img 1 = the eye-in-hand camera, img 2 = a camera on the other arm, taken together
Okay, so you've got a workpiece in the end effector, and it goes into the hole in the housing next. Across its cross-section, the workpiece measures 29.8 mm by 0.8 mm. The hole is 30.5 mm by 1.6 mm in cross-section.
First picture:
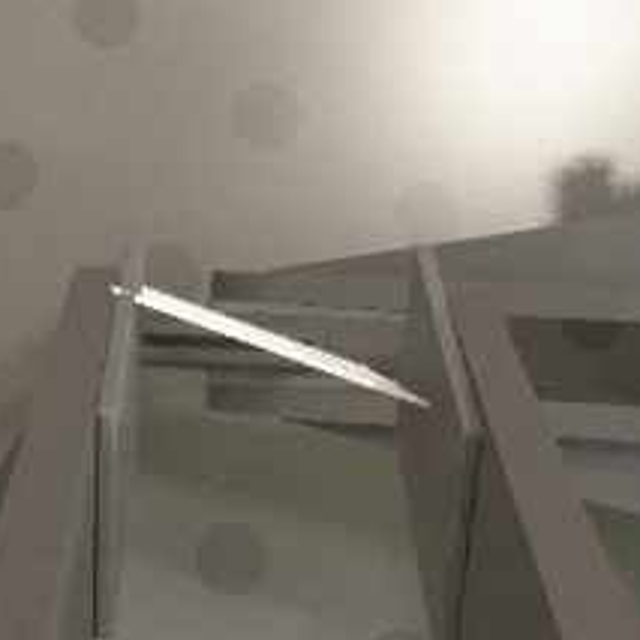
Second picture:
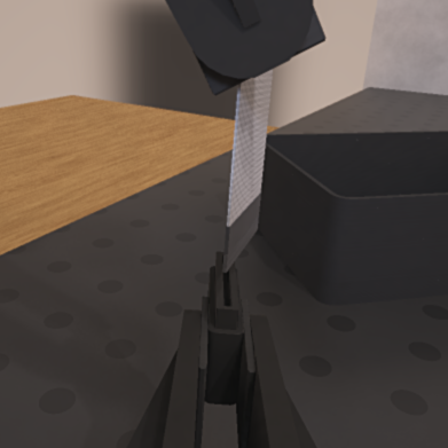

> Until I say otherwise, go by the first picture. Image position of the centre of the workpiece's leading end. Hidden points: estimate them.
[250, 327]

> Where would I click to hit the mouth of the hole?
[200, 342]

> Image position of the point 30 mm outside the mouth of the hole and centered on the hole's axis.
[199, 354]

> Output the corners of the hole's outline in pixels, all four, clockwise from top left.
[89, 331], [312, 342], [312, 354], [89, 343]

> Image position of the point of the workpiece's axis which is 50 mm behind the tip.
[268, 344]

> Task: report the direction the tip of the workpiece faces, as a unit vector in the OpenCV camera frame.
[0.02, 0.18, 0.98]

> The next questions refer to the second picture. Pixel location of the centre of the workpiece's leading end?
[241, 248]

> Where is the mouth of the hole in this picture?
[226, 277]

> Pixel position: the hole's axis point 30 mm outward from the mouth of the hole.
[235, 159]

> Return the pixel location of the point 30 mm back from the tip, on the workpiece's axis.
[253, 118]

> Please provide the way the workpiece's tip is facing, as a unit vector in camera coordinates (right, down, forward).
[-0.05, 0.95, 0.31]

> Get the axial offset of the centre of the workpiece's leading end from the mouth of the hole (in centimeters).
1.0 cm

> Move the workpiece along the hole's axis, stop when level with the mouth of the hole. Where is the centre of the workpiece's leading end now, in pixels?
[238, 288]

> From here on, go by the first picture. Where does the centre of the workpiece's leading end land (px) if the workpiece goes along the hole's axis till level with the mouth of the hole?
[248, 324]

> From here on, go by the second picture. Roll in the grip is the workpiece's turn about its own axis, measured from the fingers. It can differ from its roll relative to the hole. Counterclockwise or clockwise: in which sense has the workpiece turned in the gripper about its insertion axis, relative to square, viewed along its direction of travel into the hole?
Clockwise

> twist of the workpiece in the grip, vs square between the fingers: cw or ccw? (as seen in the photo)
cw

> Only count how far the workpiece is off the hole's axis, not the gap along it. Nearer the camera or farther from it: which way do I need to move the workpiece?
Farther from it.

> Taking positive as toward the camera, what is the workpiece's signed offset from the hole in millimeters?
+6 mm

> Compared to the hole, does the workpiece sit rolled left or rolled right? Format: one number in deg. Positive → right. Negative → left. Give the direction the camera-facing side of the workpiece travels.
-16.9

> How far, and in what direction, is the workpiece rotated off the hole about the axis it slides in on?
16.9 degrees clockwise
